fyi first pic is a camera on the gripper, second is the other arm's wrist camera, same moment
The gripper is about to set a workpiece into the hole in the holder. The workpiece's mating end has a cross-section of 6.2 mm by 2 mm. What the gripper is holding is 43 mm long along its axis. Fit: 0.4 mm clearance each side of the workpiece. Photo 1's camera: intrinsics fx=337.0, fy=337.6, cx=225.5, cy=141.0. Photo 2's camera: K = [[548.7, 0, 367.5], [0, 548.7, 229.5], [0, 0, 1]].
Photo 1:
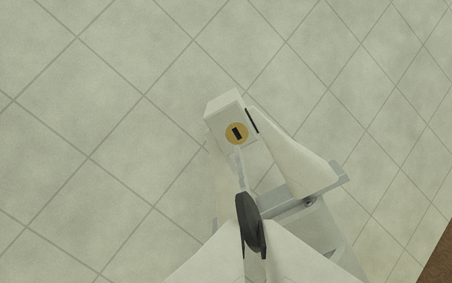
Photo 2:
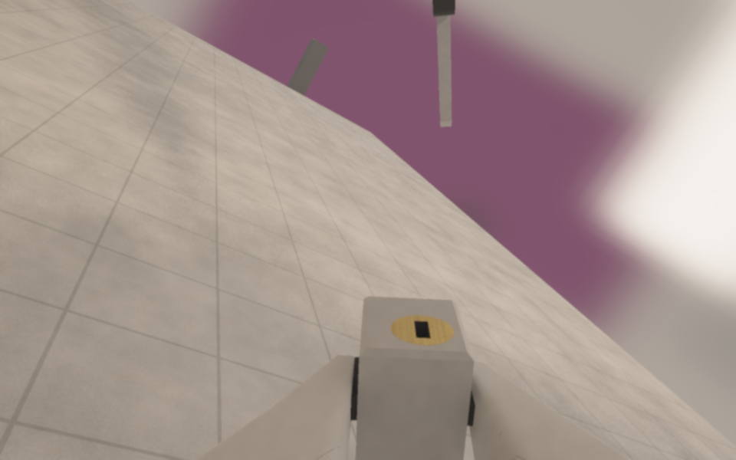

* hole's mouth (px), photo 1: (236, 133)
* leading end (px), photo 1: (236, 146)
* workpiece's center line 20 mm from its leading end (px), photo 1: (244, 188)
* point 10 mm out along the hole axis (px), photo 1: (237, 139)
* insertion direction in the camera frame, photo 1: [0.01, -0.30, 0.95]
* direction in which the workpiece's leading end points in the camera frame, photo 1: [-0.13, -0.77, 0.62]
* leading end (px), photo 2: (445, 123)
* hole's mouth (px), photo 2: (422, 329)
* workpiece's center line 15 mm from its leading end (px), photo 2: (444, 50)
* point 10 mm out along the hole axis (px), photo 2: (425, 281)
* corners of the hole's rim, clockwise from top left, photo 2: (413, 321), (427, 321), (430, 338), (416, 338)
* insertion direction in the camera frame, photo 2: [-0.04, 0.95, 0.30]
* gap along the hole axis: 39.0 mm
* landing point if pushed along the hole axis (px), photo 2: (430, 316)
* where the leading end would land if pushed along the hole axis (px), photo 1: (235, 122)

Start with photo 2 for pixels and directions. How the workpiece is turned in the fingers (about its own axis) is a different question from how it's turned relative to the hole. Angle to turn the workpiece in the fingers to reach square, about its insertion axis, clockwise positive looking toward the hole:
+24°

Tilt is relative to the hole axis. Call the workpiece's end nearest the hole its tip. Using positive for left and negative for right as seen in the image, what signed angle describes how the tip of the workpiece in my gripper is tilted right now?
-5°

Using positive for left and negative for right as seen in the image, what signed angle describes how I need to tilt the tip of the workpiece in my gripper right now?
5°

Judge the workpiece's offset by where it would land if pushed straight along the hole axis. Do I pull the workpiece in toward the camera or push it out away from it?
Pull it in toward the camera, 5.9 mm.

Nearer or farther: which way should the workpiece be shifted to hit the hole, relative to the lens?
Nearer

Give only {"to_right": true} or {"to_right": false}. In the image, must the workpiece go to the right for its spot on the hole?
{"to_right": false}

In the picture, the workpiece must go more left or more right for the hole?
More left

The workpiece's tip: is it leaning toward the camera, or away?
away

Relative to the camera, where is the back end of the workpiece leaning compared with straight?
Toward the camera
